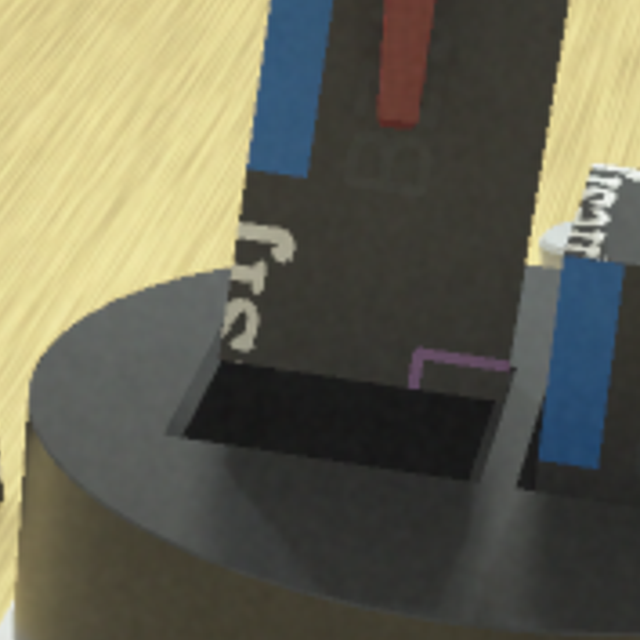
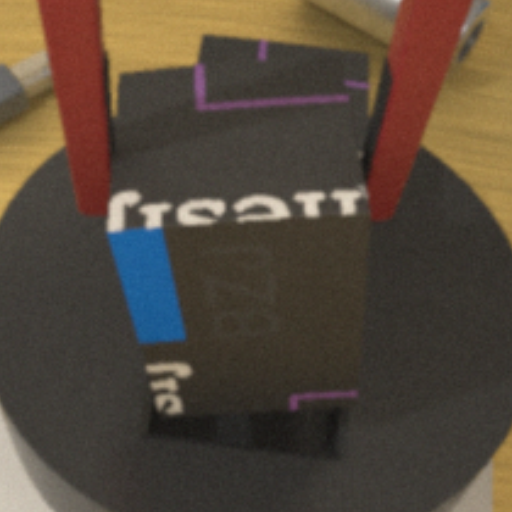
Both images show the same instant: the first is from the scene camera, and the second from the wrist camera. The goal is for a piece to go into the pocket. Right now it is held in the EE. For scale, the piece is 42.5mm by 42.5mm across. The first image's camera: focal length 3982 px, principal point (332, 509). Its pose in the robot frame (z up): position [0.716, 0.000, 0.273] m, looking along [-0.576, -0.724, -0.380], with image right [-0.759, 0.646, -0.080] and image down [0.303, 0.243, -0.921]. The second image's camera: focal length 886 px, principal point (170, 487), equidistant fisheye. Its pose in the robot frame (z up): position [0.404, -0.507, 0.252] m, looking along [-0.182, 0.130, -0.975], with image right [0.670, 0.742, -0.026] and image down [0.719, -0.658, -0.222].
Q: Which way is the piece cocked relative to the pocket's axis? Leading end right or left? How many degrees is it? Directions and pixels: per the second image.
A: 8° right
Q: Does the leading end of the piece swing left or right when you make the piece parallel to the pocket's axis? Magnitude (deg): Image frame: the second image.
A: 8° left
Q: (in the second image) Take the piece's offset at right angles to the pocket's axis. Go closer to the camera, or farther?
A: Closer.
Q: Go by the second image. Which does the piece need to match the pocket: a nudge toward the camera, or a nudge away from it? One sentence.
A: It needs a nudge toward the camera.
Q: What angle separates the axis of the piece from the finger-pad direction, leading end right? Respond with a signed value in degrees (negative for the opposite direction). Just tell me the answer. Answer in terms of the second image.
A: 8
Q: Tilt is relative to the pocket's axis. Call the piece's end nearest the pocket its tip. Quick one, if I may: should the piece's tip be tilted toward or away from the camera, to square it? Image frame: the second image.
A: Away
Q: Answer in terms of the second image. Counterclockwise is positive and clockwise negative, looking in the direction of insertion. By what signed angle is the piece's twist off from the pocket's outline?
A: +7°
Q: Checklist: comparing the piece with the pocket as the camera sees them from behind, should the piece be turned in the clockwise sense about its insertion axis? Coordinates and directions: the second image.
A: Yes
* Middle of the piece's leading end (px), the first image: (362, 347)
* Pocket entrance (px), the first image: (345, 400)
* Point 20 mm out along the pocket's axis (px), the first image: (358, 278)
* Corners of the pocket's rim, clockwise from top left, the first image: (232, 329), (503, 369), (467, 476), (178, 432)
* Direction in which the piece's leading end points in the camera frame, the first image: [-0.15, 0.95, 0.28]
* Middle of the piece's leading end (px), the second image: (254, 332)
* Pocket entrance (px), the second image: (252, 359)
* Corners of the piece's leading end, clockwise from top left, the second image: (163, 268), (337, 257), (356, 407), (161, 418)
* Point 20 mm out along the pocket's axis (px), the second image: (259, 311)
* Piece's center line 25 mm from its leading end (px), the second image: (247, 263)
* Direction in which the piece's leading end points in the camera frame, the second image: [0.14, 0.43, 0.89]
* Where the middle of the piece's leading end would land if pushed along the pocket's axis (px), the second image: (251, 353)
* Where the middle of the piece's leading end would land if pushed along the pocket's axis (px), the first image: (356, 401)
